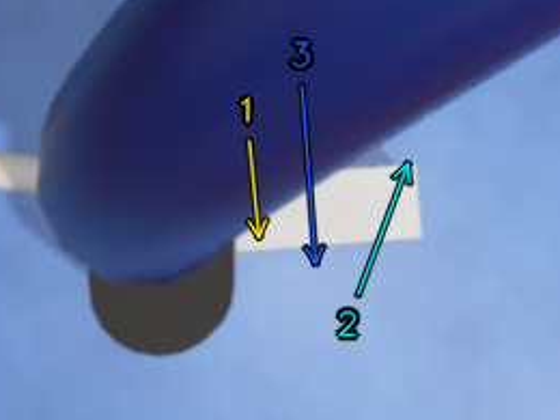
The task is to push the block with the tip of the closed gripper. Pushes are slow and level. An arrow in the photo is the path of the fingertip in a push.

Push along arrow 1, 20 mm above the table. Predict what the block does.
It slides, and turns counterclockwise by about 45° (seen from above).
